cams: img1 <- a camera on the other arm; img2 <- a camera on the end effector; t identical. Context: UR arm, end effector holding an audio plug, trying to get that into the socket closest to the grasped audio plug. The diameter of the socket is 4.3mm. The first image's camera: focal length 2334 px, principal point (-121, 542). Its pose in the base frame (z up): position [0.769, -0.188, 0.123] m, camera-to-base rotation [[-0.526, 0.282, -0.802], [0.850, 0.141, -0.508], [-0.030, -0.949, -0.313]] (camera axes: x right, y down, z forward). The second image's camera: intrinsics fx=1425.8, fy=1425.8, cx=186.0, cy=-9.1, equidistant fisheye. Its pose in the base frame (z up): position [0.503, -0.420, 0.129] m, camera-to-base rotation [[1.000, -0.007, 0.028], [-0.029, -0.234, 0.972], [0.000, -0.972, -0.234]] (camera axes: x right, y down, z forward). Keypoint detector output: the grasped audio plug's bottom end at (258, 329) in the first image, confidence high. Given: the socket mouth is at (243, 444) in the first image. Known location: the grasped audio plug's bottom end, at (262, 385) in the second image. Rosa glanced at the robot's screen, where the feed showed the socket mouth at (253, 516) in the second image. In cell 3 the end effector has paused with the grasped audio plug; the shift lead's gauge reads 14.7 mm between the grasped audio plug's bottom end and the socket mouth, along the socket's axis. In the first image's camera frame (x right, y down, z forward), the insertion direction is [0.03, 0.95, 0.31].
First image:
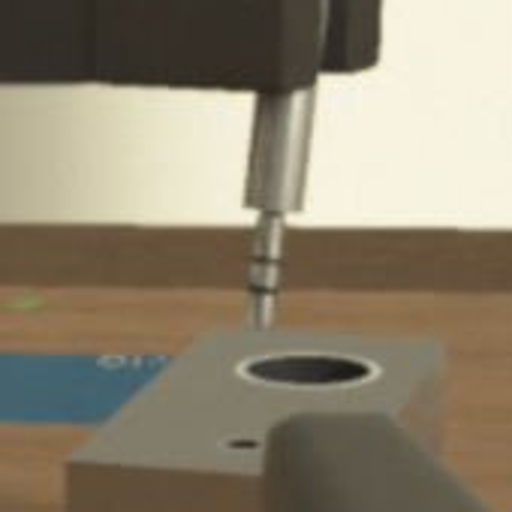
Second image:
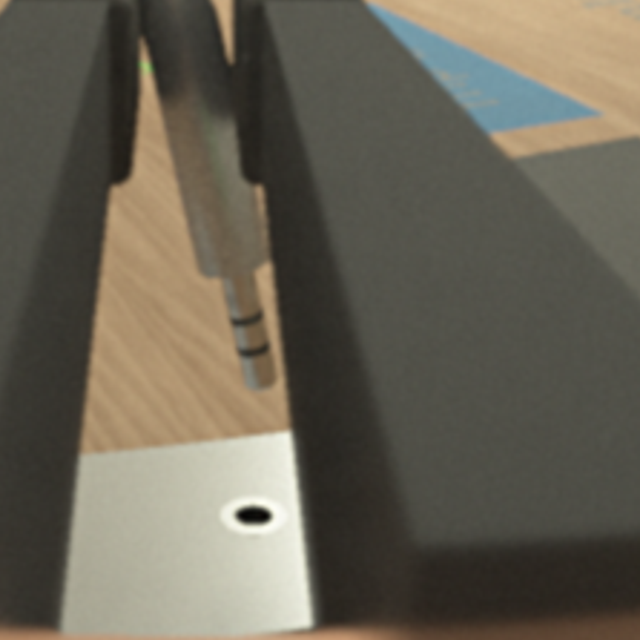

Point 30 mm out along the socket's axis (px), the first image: (248, 200)
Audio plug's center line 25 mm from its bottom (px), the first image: (283, 117)
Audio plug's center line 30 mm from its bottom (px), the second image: (199, 107)
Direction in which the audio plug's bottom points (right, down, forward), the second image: [0.21, 0.95, 0.22]
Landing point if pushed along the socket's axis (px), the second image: (259, 505)
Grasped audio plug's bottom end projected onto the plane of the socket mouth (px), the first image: (256, 447)

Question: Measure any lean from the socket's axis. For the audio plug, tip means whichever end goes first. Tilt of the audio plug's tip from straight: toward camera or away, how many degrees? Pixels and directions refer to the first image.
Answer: Toward, 11°

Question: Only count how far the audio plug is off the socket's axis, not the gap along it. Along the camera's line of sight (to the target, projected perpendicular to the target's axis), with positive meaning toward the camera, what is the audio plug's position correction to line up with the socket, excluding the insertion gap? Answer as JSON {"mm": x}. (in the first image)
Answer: {"mm": -1.4}

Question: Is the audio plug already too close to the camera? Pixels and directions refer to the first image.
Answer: Yes

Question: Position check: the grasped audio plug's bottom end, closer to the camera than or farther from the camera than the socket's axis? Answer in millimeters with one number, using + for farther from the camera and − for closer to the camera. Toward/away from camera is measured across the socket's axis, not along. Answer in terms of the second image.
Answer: 2.0

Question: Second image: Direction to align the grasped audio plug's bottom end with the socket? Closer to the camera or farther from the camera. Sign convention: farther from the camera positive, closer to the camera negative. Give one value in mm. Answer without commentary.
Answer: -2.0
